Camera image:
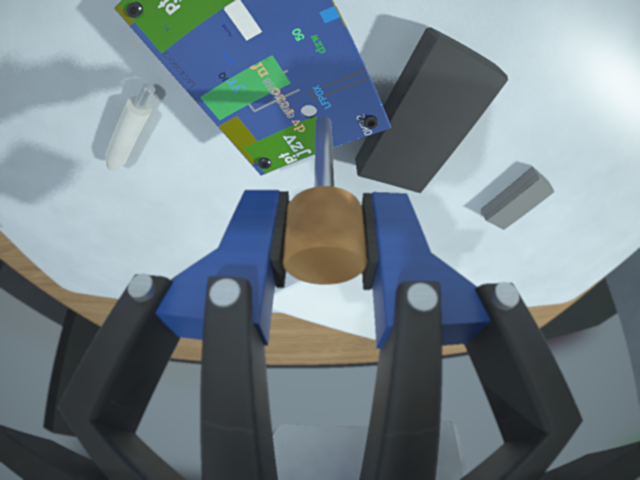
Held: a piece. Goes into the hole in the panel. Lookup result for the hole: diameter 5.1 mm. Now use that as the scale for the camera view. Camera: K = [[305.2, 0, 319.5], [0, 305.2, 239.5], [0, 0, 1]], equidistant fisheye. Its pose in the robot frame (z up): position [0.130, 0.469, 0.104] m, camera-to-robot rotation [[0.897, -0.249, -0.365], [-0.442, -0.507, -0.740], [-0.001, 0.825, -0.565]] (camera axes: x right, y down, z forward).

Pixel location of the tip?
(323,122)
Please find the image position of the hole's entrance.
(308,112)
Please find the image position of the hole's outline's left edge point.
(300,112)
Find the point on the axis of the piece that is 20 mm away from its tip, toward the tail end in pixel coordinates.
(324,170)
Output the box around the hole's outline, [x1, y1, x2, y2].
[300, 105, 316, 118]
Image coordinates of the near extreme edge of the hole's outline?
(308,105)
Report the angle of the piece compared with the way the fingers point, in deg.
5
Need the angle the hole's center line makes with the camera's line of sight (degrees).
32
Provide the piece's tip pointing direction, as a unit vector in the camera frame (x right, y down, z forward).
[0.00, -0.82, 0.57]
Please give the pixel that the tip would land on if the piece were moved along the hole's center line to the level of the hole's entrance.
(323,102)
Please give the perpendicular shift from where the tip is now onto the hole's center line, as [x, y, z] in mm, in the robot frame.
[-5.6, -1.2, 0.0]
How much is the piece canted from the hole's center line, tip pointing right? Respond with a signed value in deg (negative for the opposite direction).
0
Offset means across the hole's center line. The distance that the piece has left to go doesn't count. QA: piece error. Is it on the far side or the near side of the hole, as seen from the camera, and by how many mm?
Near side, 4 mm
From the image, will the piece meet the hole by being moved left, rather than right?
Yes
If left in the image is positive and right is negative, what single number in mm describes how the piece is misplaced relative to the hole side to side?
-4 mm
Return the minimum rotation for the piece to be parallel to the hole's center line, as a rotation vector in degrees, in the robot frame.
[0, 0, 0]
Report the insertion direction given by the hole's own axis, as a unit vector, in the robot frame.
[0.00, 0.00, -1.00]
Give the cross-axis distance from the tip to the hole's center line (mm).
6
